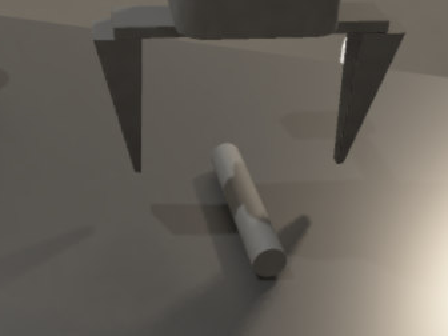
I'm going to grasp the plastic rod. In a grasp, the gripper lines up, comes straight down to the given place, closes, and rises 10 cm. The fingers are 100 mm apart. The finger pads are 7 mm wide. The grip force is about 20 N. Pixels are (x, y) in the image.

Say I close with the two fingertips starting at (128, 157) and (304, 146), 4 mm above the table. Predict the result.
The fingers miss it, and close on air.
